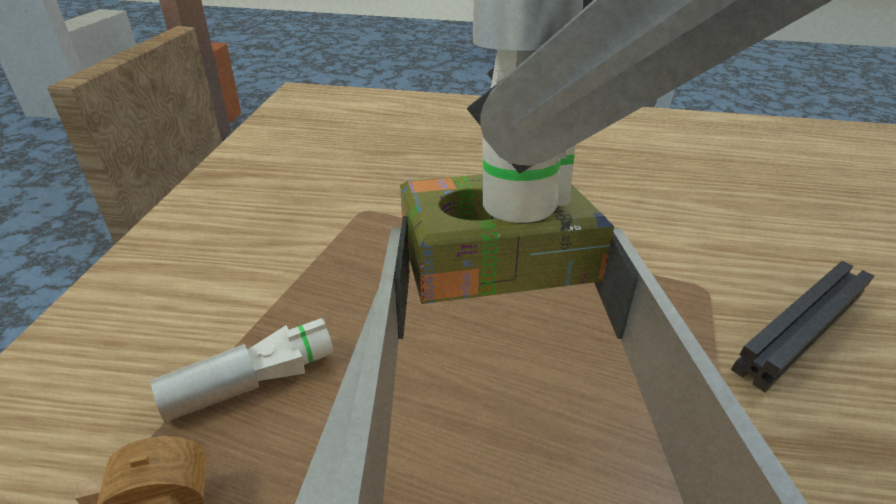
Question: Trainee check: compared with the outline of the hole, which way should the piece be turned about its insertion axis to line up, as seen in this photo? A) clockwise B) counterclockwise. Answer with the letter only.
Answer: B
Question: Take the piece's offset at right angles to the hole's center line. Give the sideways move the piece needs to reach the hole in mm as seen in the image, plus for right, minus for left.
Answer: -11.9 mm
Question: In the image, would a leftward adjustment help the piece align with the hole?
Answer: Yes
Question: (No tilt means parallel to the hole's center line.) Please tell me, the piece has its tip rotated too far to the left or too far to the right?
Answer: Too far to the right.
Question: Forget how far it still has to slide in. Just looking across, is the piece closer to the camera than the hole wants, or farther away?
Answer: closer
